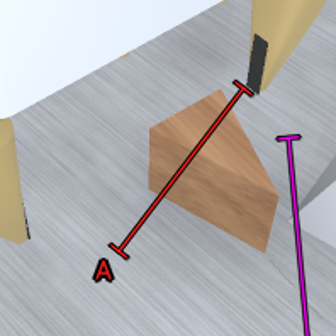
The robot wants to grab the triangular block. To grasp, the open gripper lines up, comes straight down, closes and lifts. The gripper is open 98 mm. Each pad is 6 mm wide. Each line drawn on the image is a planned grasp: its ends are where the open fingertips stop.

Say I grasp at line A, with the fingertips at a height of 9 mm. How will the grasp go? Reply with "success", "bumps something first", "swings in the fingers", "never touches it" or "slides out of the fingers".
success
